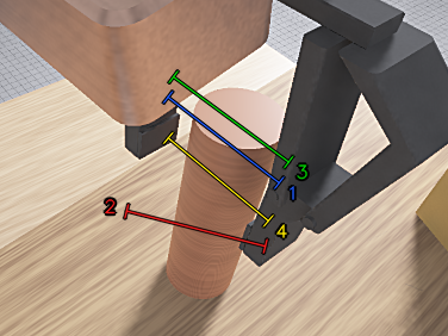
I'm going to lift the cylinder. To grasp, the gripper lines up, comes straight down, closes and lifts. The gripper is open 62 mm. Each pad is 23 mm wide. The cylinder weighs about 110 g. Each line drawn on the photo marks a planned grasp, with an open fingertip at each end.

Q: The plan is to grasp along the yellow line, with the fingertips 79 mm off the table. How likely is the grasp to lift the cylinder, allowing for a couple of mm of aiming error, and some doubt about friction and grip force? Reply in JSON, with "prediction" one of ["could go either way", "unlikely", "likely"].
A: {"prediction": "likely"}
